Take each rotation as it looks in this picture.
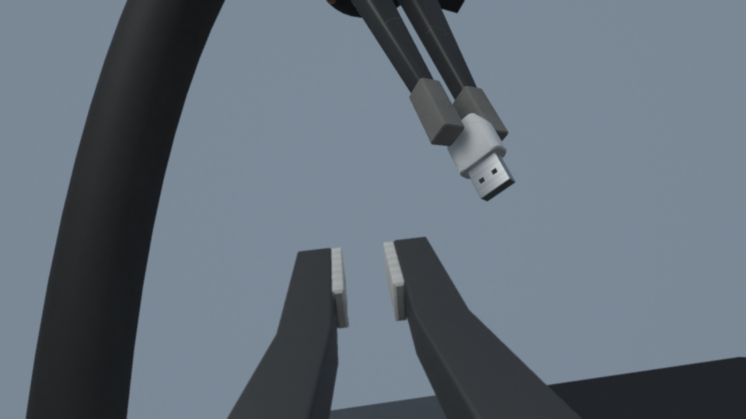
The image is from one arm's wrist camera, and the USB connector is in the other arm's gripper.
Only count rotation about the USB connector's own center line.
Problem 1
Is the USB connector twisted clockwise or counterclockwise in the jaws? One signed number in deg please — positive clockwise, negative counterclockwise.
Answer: +21.5
